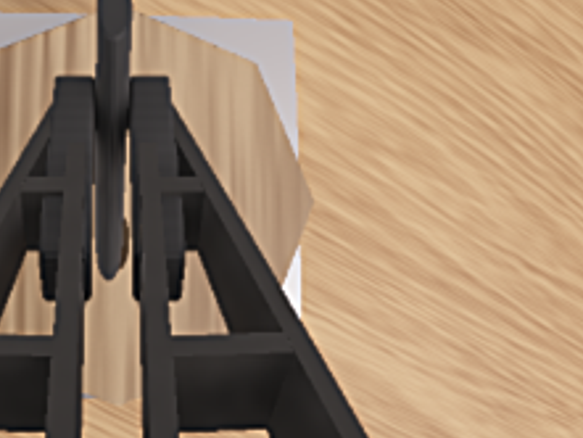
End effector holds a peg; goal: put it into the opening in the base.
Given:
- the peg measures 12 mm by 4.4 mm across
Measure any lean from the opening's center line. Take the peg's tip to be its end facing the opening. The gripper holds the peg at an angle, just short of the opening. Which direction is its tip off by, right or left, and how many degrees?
Right, 3 degrees

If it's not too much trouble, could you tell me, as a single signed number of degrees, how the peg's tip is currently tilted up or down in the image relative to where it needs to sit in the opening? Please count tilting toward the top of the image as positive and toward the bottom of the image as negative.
-35°

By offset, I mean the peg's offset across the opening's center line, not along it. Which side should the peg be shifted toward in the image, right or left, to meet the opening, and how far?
Right, 5.1 mm

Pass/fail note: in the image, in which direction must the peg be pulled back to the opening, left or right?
Right

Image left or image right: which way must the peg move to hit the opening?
Image right

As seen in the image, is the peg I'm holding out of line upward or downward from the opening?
downward

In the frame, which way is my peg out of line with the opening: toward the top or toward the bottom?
bottom

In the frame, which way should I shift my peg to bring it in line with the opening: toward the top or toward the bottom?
top
